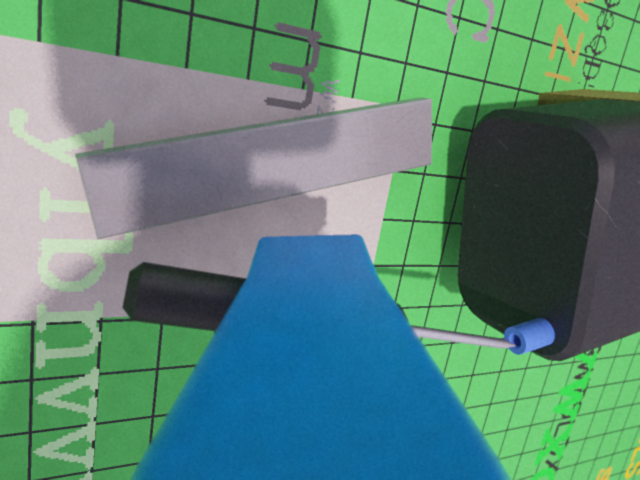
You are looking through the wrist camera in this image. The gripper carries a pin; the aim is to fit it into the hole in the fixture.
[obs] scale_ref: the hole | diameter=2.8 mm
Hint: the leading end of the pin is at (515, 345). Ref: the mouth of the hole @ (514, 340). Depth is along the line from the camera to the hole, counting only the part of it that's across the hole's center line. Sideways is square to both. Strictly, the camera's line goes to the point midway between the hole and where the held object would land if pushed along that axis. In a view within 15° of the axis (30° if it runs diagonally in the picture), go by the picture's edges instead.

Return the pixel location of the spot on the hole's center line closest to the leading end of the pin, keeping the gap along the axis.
(507, 343)

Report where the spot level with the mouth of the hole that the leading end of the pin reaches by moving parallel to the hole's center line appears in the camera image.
(522, 343)

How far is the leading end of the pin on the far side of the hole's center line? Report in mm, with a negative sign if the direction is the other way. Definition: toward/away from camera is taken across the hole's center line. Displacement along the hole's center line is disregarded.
-2

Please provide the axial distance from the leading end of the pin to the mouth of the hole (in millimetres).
2

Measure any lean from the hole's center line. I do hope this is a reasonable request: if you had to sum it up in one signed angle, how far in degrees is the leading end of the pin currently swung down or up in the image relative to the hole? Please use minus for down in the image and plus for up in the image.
-21°

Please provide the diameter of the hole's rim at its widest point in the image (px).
13

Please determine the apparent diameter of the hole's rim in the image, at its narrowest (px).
8

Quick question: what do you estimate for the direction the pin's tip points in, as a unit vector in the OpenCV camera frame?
[0.93, 0.18, 0.32]

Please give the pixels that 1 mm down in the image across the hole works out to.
4.6

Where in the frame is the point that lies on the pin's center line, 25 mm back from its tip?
(418, 331)
